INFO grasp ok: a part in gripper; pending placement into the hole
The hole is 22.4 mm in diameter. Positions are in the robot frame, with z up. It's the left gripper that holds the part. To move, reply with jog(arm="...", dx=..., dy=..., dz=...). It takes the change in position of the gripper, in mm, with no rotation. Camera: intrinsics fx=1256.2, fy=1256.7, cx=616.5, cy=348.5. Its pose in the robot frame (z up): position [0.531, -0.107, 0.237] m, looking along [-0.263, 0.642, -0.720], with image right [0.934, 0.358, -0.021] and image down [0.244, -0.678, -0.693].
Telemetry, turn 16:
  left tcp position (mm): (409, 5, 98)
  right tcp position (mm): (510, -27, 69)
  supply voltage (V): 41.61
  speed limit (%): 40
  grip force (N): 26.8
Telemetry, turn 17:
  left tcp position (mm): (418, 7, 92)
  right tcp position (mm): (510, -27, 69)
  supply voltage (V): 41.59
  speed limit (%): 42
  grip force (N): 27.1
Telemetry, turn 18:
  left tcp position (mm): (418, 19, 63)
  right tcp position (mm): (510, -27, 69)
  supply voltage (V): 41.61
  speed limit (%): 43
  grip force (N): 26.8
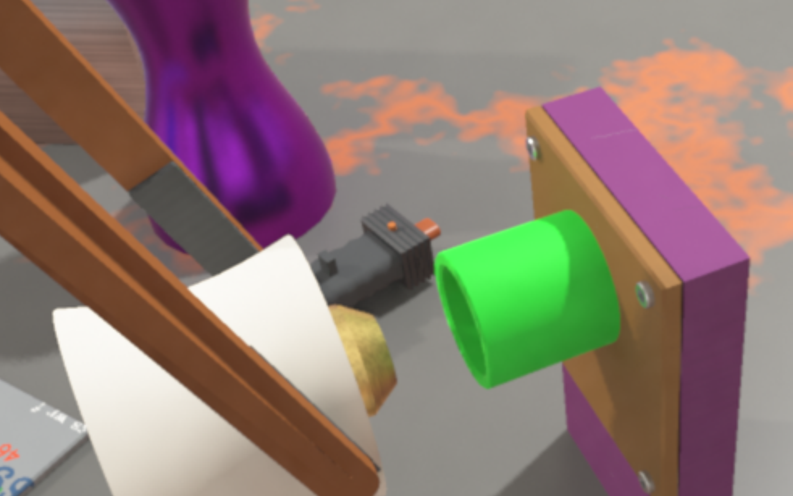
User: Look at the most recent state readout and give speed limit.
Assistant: 43%
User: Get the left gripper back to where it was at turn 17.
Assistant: jog(arm="left", dx=0, dy=-12, dz=29)
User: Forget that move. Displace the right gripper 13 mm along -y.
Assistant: jog(arm="right", dx=0, dy=-13, dz=0)
